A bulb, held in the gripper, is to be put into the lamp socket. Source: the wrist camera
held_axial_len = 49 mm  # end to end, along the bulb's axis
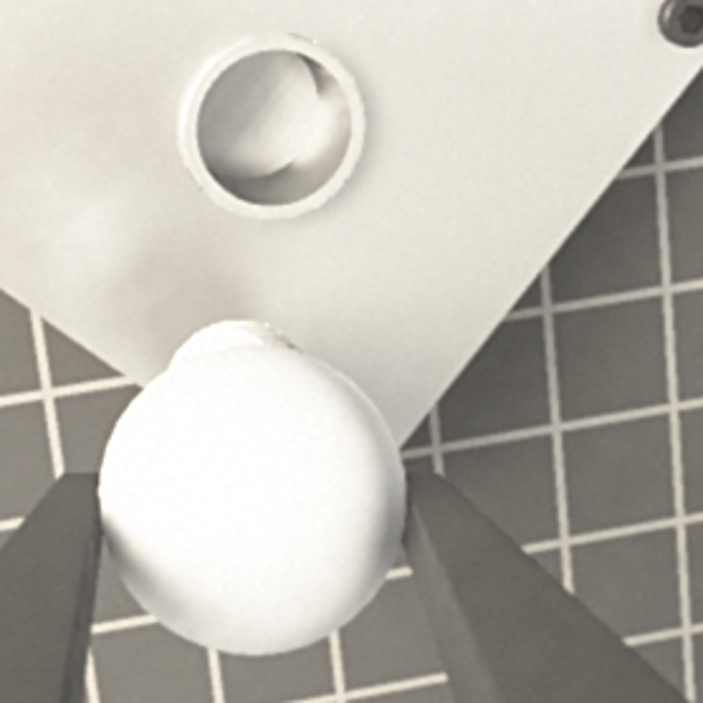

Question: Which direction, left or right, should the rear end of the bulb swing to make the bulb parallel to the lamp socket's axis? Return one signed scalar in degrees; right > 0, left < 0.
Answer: +9
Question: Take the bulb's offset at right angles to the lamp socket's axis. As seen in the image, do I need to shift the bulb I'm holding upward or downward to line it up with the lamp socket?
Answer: upward
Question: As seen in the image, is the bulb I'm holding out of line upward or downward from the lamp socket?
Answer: downward
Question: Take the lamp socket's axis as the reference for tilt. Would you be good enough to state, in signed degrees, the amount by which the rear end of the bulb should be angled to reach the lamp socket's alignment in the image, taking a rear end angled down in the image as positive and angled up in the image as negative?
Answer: +2°
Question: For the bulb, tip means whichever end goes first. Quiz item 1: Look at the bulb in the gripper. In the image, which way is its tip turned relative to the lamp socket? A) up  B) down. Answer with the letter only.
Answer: B
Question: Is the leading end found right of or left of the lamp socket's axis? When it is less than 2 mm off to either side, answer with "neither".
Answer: left
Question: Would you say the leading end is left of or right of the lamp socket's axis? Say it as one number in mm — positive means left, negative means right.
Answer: +6
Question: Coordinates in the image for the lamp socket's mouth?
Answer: (274, 128)
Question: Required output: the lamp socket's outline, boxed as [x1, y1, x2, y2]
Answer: [196, 49, 351, 206]
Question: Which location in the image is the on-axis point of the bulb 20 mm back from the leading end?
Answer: (246, 447)
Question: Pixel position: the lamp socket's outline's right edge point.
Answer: (351, 126)
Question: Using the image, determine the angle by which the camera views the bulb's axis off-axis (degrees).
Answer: 16
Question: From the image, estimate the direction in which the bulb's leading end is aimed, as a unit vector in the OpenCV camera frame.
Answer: [0.00, -0.19, 0.98]
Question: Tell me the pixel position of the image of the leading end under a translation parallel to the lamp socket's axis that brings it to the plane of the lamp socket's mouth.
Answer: (223, 364)
